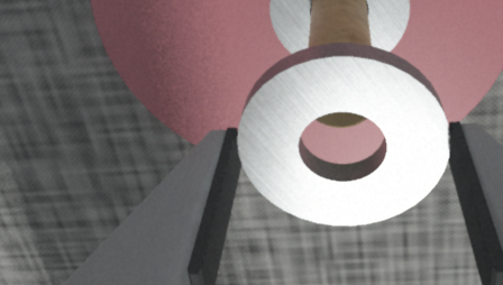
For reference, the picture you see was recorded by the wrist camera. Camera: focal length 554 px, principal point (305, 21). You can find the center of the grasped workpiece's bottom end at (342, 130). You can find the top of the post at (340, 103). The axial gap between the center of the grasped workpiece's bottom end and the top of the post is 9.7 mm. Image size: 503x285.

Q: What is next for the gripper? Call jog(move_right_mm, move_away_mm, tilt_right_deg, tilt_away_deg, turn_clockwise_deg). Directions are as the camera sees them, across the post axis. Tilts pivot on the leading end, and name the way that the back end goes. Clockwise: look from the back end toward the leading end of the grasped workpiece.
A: jog(-0.3, 0.3, 0, 0, 0)
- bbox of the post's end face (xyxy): [311, 78, 369, 126]
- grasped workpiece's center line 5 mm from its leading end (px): (342, 147)
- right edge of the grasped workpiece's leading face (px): (444, 130)
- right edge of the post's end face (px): (369, 102)
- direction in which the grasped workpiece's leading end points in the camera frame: [0.05, -0.45, 0.89]
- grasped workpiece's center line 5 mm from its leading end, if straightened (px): (342, 147)
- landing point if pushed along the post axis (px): (341, 101)
